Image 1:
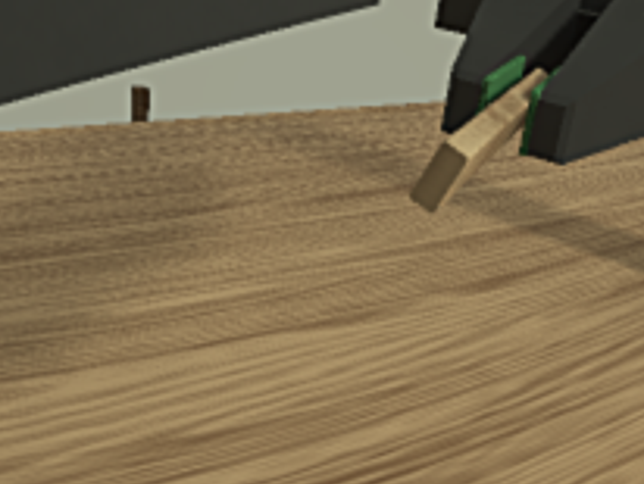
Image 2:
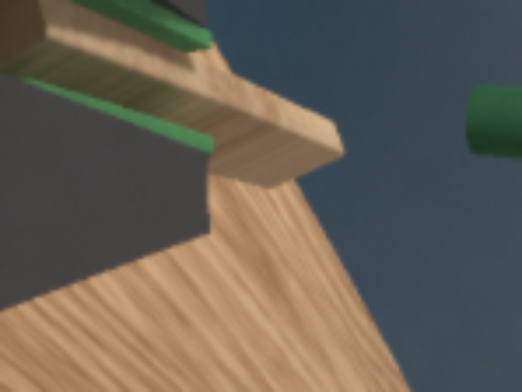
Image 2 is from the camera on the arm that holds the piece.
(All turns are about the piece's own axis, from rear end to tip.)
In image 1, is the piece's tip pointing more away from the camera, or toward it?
Toward

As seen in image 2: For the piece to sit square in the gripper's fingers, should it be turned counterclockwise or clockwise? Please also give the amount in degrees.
Clockwise, 20.5°

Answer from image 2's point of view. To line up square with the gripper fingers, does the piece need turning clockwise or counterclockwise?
Clockwise

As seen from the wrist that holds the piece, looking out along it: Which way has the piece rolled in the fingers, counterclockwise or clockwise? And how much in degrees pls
Counterclockwise, 20.5°

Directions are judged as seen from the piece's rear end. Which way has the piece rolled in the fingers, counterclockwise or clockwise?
Counterclockwise
